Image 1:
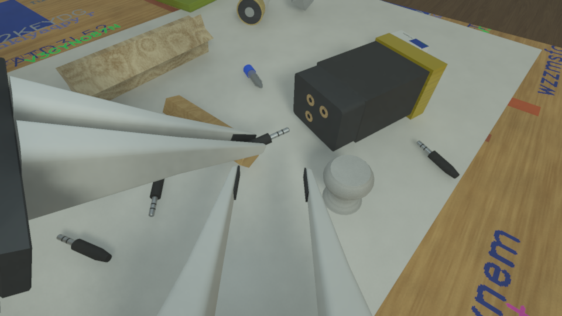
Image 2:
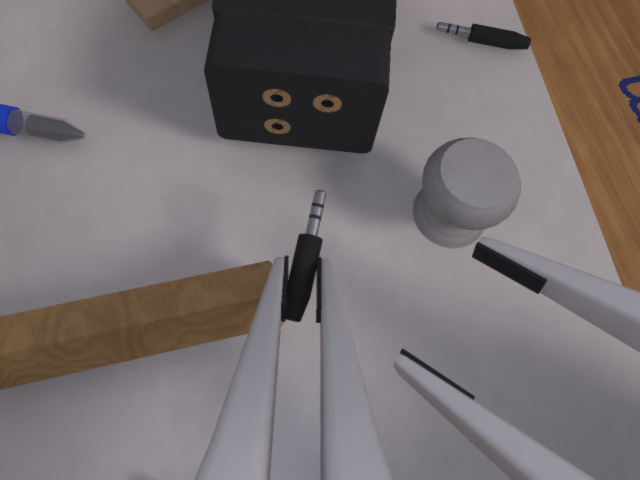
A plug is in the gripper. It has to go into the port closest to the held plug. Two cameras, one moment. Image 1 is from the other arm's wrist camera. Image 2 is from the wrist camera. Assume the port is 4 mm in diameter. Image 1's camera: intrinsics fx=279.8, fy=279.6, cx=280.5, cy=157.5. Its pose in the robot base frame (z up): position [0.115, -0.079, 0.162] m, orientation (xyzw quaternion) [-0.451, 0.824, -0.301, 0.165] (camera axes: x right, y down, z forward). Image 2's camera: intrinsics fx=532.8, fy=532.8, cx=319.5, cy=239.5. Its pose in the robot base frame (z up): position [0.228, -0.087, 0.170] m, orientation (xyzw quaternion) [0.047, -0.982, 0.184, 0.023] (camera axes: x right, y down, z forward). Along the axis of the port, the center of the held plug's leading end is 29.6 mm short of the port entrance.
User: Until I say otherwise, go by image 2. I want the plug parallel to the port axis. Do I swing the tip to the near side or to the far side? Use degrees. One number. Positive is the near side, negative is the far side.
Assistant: -7
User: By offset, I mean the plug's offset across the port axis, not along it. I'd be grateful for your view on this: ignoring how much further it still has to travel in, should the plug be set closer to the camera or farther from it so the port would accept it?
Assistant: closer
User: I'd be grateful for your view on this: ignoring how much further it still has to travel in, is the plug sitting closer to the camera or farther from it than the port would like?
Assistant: farther
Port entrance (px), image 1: (323, 111)
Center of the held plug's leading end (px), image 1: (288, 129)
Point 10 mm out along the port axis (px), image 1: (312, 117)
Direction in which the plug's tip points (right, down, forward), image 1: [0.89, -0.41, 0.18]
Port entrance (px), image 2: (327, 103)
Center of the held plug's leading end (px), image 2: (321, 191)
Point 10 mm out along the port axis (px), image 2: (324, 131)
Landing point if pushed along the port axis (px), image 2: (329, 105)
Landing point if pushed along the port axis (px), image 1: (324, 113)
